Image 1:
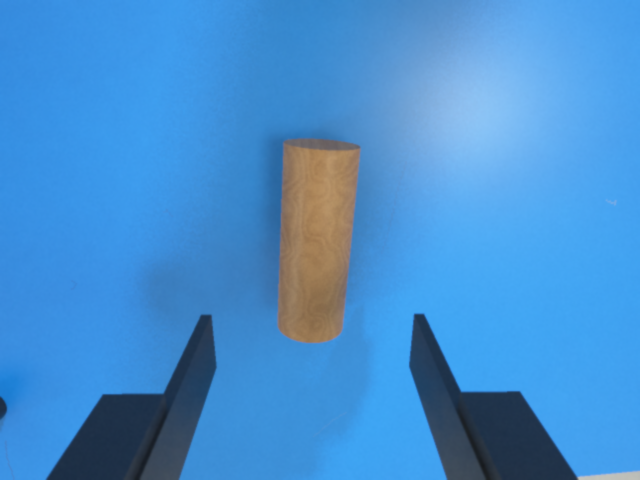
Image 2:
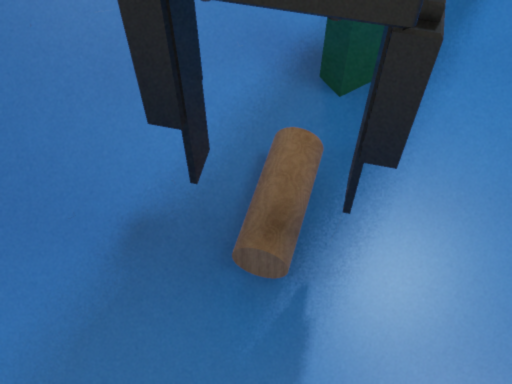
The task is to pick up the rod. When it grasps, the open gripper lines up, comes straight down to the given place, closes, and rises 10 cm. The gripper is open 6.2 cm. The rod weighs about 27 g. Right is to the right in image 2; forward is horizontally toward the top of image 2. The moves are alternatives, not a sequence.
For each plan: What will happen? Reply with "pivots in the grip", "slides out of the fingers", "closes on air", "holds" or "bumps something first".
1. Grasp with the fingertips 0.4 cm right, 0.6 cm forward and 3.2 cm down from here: slides out of the fingers
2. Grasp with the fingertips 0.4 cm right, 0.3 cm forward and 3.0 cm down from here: slides out of the fingers
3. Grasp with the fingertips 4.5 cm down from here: holds
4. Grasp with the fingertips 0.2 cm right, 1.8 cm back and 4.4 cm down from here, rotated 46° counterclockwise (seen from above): slides out of the fingers
